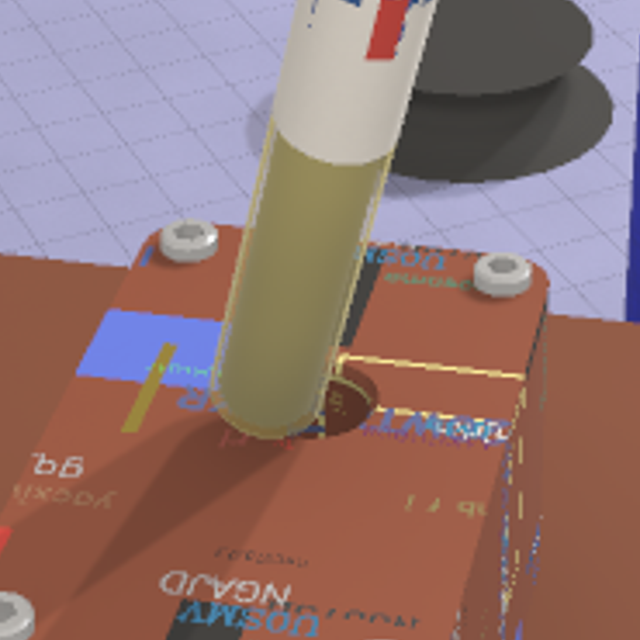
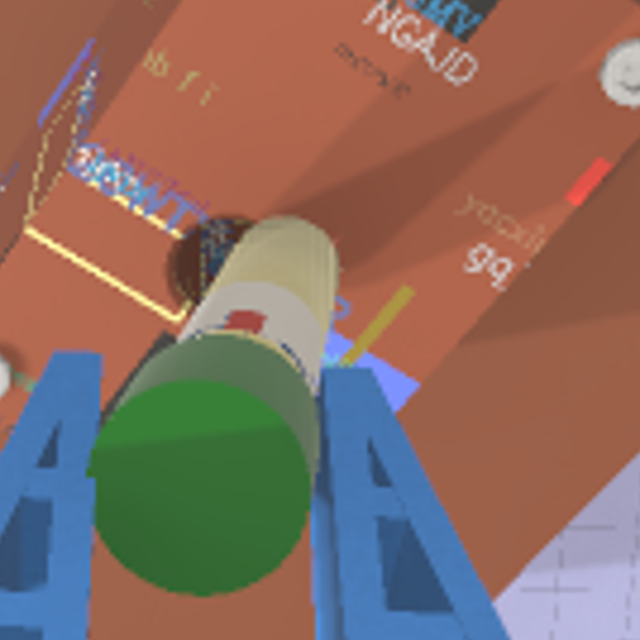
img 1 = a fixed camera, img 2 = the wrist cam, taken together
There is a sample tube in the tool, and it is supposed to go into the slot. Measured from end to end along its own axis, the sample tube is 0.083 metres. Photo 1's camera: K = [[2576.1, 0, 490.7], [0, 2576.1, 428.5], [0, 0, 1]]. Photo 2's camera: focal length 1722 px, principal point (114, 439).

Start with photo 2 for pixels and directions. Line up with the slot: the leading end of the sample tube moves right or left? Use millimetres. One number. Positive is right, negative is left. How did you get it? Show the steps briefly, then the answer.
Tip at (285, 270), slot at (230, 272)
Gap along the axis ≈ 2.8 mm
Pushed straight in, it lands at (284, 259)
Its miss has a component of 54.4 px right
Scale that way ≈ 8.95 px/mm
Offset = 54.4 / 8.95 = 6.1 mm
Final answer: -6.1
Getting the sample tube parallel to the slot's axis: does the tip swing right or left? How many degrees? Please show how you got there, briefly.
Tip at (285, 270)
50 mm back along its center line: (244, 372)
If it were straight, that would be at (302, 531)
The difference has a component of 52.9 px left
At about 11.9 px/mm, that's 52.9 / 11.9 = 4.4 mm
Its tail end leans asin(4.4 / 50) = 5° that way, so its tip points right
Final answer: Left, 5 degrees
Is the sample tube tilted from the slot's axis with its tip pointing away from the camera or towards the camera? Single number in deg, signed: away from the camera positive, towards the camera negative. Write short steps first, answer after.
If it were straight, the sample tube would be seen about 27° from end-on
It's seen about 10° from end-on
Its tail end leans 27 - 10 = 17° towards the camera, so its tip points away from the camera
Final answer: 17
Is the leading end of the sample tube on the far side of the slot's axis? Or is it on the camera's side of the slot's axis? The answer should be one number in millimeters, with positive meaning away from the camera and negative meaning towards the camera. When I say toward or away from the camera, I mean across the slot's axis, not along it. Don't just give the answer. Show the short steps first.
Photo 2: tip at (285, 270), slot at (230, 272)
Photo 1: tip at (264, 398), slot at (311, 398)
Let g be the gap along the axis, d the offset away from photo 2's camera, and s the offset to the right in photo 2
s ≈ 6.1 mm
In photo 2 it looks -0.1 mm out along the axis: 0.45 g + 0.89 d - 0.03 s = -0.1
In photo 1 it looks 0.1 mm out along the axis: 0.81 g + 0.53 d - 0.23 s = 0.1
Solving: g = 2.7 mm, d = -1.3 mm
Final answer: -1.3
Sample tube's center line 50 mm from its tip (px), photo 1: (354, 49)
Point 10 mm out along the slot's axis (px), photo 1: (309, 322)
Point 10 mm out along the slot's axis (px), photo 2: (230, 314)
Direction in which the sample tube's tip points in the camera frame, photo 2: [0.16, -0.26, 0.95]
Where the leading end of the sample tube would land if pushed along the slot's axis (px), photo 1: (265, 419)
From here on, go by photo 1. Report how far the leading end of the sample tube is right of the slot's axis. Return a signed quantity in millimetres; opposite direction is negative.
-5.1
